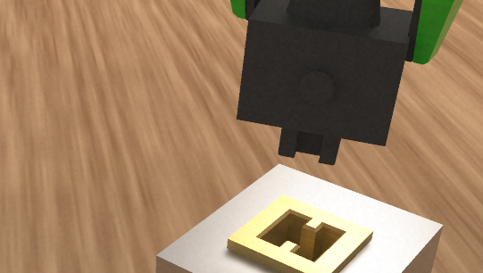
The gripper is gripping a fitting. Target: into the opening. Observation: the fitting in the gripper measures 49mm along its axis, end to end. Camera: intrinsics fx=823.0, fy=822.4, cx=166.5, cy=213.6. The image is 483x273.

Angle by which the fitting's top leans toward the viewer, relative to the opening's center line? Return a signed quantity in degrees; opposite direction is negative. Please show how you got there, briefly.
If it were straight, the fitting would be seen about 62° from end-on
It's seen about 63° from end-on
Its top leans 63 - 62 = 1° away from the viewer, so its tip points toward the viewer
Answer: -1
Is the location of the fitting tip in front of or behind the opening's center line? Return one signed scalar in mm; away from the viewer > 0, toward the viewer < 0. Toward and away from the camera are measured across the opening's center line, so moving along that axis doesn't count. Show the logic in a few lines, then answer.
Tip at (309, 148), opening at (301, 234)
Gap along the axis ≈ 24.4 mm
Pushed straight in, it lands at (299, 225)
Its miss has a component of 8.7 px away from the viewer
Scale that way ≈ 2.01 px/mm
Offset = 8.7 / 2.01 = 4.3 mm
Answer: 4.3
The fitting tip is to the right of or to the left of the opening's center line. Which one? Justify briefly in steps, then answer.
Tip at (309, 148), opening at (301, 234)
Gap along the axis ≈ 24.4 mm
Pushed straight in, it lands at (299, 225)
Its miss has a component of 3.6 px to the left
Scale that way ≈ 3.66 px/mm
Offset = 3.6 / 3.66 = 1.0 mm
Answer: left
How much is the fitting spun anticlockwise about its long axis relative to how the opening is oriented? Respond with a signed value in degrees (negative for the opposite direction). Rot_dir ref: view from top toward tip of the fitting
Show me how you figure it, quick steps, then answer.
Across its tip, its midline runs from (283, 143) to (336, 153)
Matched to the opening, that would run from (286, 140) to (333, 157)
So it's rolled about 21° anticlockwise
Answer: 21
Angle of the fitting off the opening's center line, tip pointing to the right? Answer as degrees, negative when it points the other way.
-2
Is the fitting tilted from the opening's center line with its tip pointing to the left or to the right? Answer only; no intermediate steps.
left
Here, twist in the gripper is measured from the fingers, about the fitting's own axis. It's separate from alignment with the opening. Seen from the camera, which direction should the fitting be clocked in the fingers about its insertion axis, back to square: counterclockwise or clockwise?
clockwise
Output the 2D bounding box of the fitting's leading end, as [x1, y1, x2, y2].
[279, 133, 338, 164]
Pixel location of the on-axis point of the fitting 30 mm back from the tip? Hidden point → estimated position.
(328, 39)
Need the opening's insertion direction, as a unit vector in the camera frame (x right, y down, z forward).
[-0.02, 0.83, 0.55]
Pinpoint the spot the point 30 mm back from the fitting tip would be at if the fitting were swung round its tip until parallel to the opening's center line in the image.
(324, 40)
